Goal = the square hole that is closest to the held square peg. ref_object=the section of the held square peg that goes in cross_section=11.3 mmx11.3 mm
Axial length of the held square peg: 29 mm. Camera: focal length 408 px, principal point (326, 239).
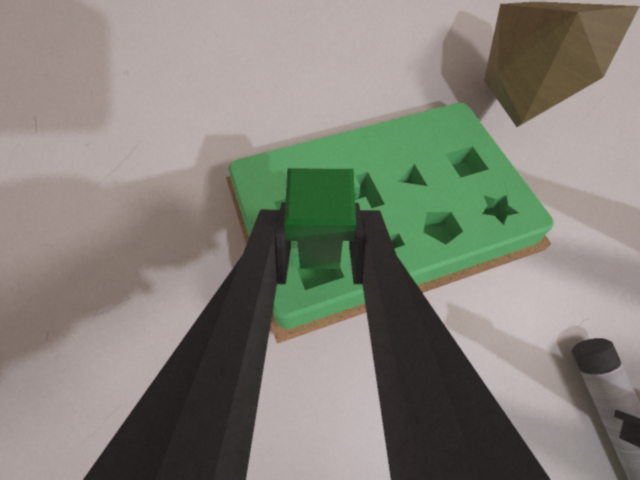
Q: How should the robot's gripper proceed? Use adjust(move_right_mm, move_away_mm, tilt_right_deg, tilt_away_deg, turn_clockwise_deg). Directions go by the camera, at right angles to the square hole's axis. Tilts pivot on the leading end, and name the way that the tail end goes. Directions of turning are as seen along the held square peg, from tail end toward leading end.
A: adjust(-0.6, 0.7, 0, 1, -20)

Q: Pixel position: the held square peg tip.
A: (320, 251)

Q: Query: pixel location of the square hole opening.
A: (317, 265)

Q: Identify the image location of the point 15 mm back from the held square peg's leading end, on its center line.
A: (320, 224)

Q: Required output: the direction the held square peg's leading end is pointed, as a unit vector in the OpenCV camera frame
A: [-0.02, 0.49, 0.87]

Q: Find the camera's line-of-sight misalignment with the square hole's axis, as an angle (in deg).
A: 26

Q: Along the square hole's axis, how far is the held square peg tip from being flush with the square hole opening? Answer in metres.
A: 0.0110 m

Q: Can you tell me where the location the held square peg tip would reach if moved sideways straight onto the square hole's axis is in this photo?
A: (317, 249)

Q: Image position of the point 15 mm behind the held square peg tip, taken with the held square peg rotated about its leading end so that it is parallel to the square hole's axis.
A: (320, 223)

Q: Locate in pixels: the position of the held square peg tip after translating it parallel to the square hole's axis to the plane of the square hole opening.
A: (319, 267)
